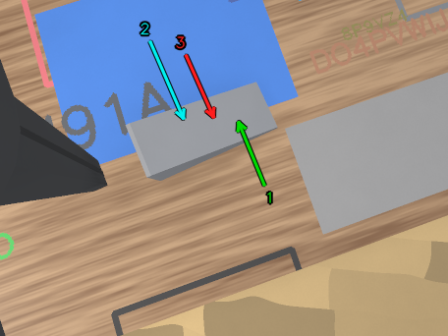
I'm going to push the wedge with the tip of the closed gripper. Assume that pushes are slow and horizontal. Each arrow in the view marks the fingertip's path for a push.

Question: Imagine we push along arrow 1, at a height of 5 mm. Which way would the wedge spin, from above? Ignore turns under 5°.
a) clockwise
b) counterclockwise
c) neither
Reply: b

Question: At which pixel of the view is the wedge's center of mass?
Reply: (191, 135)

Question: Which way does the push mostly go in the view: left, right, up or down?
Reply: up

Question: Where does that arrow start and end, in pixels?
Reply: From (264, 184) to (238, 122)
